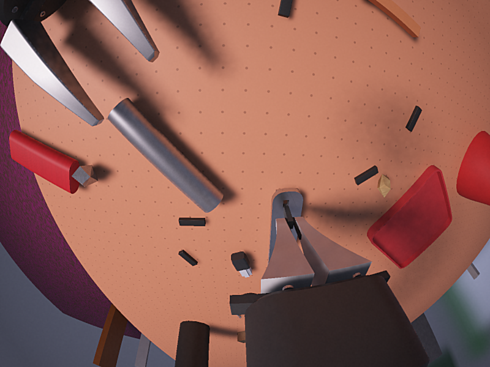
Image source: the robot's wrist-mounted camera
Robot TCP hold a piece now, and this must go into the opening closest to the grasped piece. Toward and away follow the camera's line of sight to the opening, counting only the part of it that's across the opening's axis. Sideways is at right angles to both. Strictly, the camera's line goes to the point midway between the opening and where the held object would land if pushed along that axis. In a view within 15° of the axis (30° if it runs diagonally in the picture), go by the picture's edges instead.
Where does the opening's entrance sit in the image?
x=285, y=203
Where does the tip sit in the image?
x=286, y=209
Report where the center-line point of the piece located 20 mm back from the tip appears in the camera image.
x=289, y=222
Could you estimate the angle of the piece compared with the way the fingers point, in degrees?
5 deg
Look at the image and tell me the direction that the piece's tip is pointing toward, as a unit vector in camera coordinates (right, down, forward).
[0.04, -0.35, 0.94]
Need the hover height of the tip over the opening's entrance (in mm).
2 mm
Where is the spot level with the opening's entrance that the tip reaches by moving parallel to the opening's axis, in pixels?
x=285, y=208
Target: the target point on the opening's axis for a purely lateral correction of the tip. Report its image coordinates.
x=286, y=205
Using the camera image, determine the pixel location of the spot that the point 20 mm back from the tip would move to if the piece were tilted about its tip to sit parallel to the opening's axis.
x=291, y=225
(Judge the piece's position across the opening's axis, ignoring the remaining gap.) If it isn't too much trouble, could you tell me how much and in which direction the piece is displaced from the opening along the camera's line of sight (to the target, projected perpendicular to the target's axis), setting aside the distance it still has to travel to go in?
5 mm away from the camera
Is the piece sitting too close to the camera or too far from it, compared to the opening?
Too far
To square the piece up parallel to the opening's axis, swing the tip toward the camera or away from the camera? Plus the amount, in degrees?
Toward, 10 deg
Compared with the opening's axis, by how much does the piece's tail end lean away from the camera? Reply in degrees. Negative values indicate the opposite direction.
-10
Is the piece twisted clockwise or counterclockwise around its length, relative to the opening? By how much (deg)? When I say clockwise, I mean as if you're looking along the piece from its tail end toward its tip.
Hard to tell from this view: probably between 11 deg clockwise and 25 deg counterclockwise. I'd look again from closer, or from another side.
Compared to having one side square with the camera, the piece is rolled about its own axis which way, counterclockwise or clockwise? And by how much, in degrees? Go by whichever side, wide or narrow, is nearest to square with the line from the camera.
Unclear from this view: somewhere between 39 deg clockwise and 3 deg clockwise. I'd look again from closer, or from another side.
